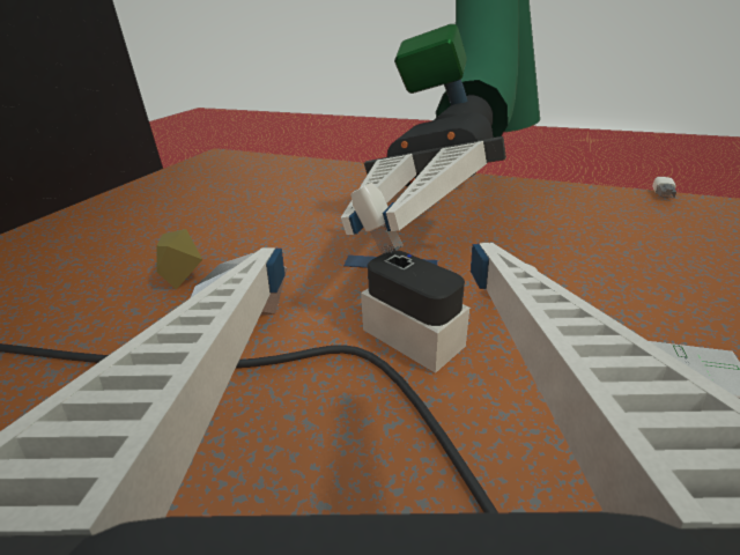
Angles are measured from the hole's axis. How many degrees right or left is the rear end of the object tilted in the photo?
26° left.
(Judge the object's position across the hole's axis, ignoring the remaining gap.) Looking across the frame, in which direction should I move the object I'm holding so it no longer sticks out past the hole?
To the right.
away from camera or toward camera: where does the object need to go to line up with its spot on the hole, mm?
toward camera, 3.1 mm
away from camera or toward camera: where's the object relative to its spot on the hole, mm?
away from camera, 3.1 mm
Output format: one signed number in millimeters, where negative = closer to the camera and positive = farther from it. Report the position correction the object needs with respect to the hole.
-3.1
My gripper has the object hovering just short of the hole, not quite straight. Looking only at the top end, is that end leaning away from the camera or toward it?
Away from the camera.
